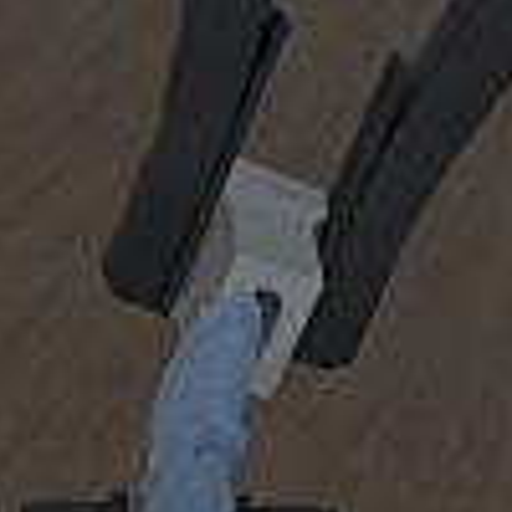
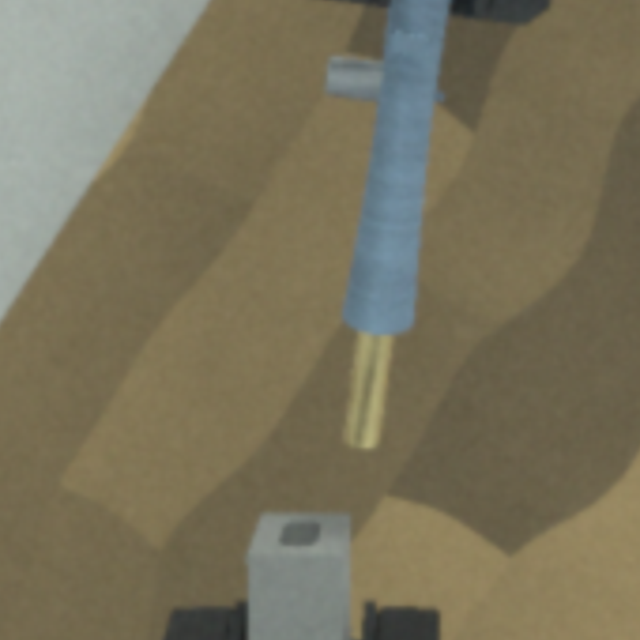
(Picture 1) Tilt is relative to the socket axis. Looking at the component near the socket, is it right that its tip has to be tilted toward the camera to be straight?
Yes
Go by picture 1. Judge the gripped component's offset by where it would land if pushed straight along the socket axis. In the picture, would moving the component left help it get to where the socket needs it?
No
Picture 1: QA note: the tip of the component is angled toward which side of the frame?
Right
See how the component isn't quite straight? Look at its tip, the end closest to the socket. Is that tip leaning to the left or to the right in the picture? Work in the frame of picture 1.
Right
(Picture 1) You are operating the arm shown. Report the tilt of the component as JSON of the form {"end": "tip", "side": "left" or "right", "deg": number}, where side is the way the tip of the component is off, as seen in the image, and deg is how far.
{"end": "tip", "side": "right", "deg": 7.0}
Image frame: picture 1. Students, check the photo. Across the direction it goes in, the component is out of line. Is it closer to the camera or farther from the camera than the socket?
Closer
